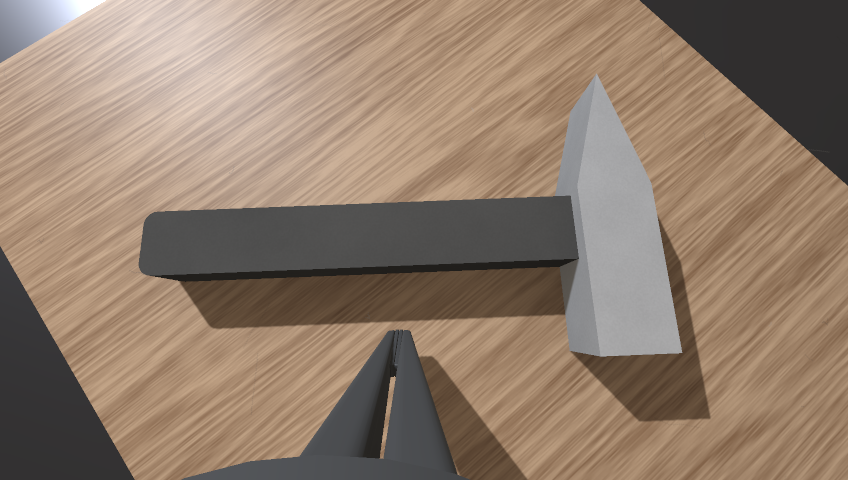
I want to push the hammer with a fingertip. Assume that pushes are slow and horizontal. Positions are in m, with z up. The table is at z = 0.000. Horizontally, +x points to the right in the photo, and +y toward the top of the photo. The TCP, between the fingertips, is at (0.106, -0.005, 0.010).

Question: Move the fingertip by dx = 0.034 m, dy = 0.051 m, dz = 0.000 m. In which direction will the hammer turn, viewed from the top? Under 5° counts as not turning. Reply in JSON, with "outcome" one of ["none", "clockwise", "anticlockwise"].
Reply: {"outcome": "clockwise"}

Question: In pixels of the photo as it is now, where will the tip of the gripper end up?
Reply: (483, 208)

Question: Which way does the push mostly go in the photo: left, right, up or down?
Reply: up

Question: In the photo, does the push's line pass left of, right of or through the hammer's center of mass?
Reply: Left of it
